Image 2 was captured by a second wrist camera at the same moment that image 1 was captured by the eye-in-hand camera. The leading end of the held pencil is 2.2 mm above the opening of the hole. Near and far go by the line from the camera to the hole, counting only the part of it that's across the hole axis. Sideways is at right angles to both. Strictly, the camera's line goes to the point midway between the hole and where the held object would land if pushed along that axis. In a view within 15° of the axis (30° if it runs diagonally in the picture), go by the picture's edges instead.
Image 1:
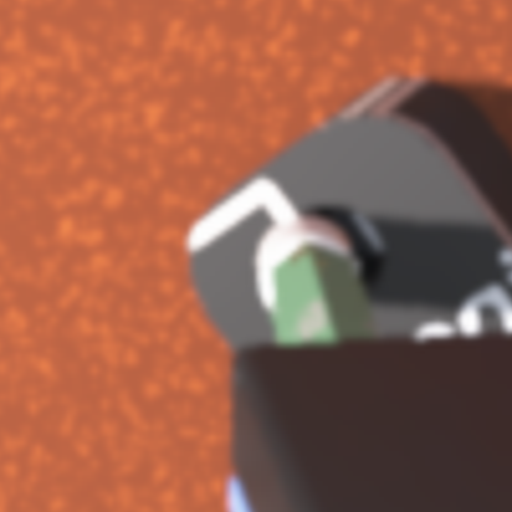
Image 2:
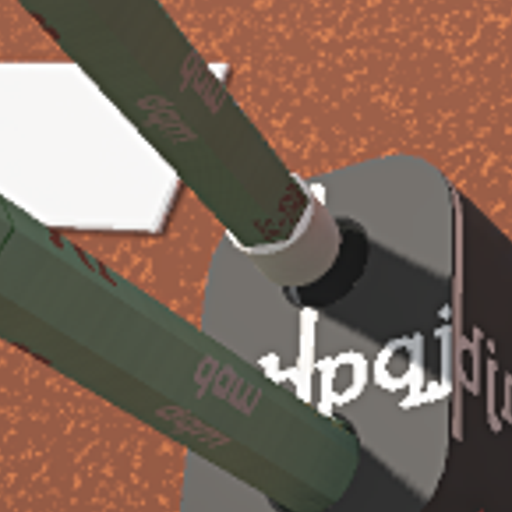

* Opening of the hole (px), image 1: (332, 255)
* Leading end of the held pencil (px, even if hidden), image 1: (304, 259)
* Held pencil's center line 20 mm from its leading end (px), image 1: (315, 298)
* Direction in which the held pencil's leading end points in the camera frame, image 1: [0.12, -0.21, 0.97]
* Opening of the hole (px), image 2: (325, 262)
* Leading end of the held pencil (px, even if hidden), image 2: (300, 248)
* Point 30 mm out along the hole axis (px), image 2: (178, 144)
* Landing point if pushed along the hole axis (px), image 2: (310, 256)
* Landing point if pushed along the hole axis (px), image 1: (309, 255)
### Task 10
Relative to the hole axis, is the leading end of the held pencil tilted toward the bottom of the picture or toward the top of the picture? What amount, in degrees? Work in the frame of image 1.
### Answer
Down, 3 degrees
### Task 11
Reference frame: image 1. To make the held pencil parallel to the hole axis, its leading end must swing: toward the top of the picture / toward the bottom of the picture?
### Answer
Up
